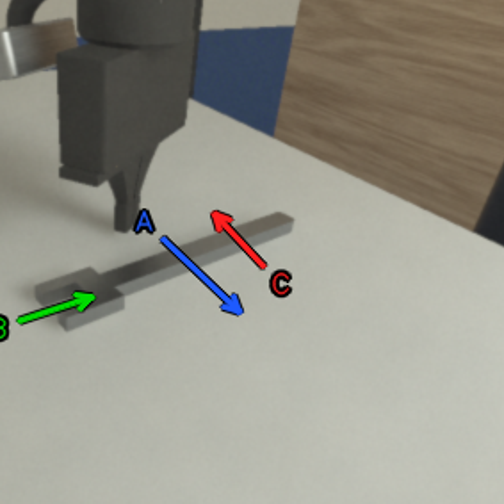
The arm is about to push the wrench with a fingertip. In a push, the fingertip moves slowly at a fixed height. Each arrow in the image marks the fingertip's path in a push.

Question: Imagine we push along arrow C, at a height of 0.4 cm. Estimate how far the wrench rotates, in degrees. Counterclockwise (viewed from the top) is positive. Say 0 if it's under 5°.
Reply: 24
